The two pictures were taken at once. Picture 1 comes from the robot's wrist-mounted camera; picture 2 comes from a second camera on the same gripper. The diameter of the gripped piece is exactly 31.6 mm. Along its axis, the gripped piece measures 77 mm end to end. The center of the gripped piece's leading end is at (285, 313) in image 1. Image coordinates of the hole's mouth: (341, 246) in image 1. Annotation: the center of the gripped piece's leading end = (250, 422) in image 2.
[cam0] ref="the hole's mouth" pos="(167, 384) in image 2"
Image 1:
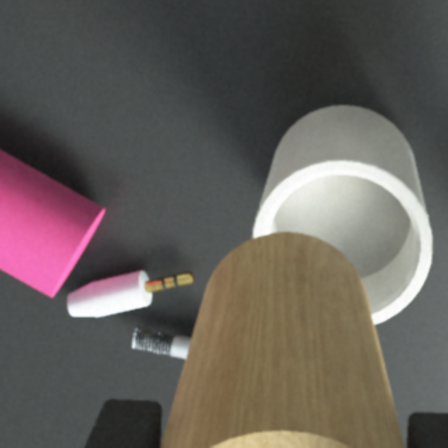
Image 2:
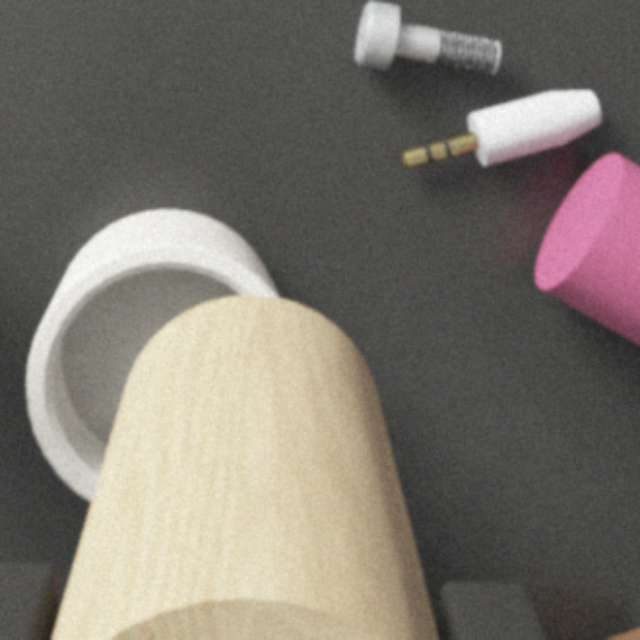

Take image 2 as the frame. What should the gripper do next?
Swing the gripped piece's back end 4° right and 6° up in the image, pivoting on its leading end. Move the gripped piece 10.1 mm left and 1.7 mm down in the image. Then guide it straight in.
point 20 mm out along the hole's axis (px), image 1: (340, 285)
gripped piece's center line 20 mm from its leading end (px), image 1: (284, 356)
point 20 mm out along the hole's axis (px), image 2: (167, 418)
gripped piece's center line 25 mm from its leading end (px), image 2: (249, 506)
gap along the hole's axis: 29.6 mm
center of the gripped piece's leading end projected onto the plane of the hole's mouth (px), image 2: (238, 371)
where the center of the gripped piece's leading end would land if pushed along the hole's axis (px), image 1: (295, 252)
